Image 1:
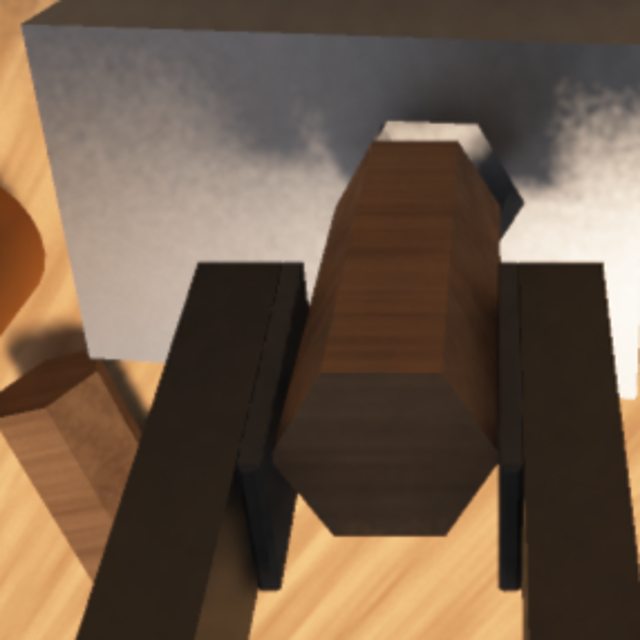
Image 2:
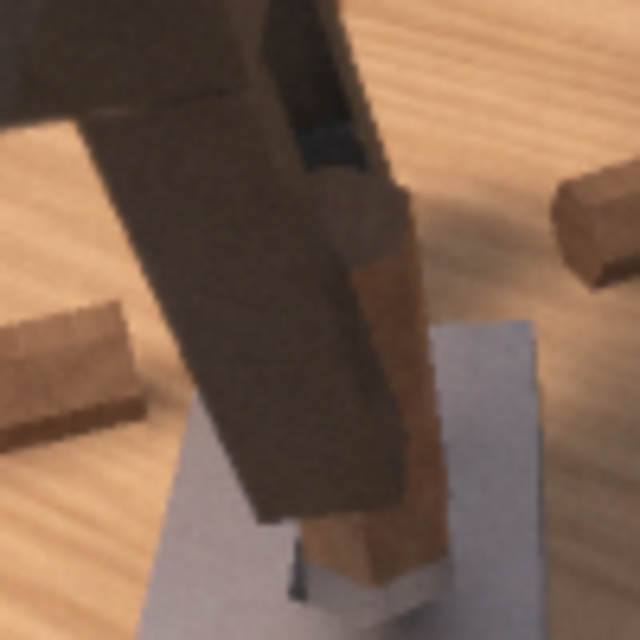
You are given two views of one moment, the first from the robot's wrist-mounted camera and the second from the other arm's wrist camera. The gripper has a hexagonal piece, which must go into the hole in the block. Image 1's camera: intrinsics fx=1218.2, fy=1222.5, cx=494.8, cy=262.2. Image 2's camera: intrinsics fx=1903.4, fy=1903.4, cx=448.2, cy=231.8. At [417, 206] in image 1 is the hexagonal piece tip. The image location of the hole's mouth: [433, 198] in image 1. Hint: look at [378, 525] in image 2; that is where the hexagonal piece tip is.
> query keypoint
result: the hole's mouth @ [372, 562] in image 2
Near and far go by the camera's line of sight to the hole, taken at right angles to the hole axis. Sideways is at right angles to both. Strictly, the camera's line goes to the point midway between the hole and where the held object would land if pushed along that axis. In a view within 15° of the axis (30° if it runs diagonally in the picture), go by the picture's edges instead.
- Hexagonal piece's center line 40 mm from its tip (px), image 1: [387, 442]
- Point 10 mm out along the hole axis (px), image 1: [413, 241]
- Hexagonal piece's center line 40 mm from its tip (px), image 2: [330, 237]
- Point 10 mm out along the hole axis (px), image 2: [362, 488]
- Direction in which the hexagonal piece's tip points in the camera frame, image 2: [0.09, 0.75, 0.65]
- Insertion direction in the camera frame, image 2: [0.08, 0.85, 0.52]
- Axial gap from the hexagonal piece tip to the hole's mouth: 4.3 mm
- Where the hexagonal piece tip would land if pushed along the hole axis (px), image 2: [382, 557]
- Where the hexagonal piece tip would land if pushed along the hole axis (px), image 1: [426, 189]
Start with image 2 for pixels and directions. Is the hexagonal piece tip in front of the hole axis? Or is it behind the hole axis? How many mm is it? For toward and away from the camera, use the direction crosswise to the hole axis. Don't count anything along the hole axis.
Behind, 0.6 mm
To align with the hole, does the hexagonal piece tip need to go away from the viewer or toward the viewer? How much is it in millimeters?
Toward, 0.6 mm
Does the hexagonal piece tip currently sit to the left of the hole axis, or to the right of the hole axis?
Right
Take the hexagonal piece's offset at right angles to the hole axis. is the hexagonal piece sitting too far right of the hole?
yes
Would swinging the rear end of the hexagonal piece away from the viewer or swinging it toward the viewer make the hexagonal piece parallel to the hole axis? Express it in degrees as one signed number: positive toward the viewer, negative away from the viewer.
-9
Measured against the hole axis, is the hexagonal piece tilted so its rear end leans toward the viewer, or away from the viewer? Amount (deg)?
Toward, 9°
